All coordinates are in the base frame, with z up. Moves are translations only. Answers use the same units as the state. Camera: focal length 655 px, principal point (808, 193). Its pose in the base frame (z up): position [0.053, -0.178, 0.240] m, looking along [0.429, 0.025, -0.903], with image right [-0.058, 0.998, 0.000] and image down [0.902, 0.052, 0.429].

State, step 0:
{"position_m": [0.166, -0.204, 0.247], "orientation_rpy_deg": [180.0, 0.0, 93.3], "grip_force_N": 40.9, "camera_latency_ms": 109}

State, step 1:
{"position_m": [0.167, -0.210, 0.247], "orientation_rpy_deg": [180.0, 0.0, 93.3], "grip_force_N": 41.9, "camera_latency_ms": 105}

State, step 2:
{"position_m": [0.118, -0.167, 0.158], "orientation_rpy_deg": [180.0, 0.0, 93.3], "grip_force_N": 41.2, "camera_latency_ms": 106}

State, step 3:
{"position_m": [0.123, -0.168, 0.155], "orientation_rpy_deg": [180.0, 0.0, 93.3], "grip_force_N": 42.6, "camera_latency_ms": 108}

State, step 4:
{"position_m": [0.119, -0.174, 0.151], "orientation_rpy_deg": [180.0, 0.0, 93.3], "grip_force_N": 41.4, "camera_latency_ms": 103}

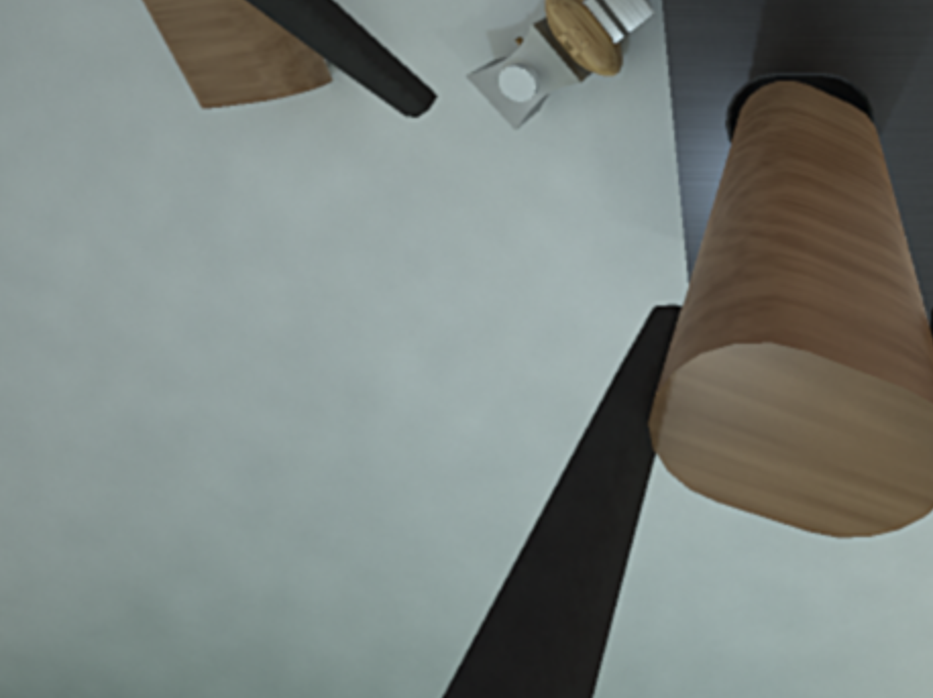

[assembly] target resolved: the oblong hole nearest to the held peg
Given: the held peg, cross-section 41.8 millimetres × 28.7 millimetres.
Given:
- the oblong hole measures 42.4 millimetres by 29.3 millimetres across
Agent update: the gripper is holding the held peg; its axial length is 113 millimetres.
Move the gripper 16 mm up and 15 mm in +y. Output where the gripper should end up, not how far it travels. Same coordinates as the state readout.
[0.119, -0.159, 0.167]
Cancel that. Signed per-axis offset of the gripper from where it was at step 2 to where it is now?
[0.001, -0.007, -0.007]
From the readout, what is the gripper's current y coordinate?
-0.174
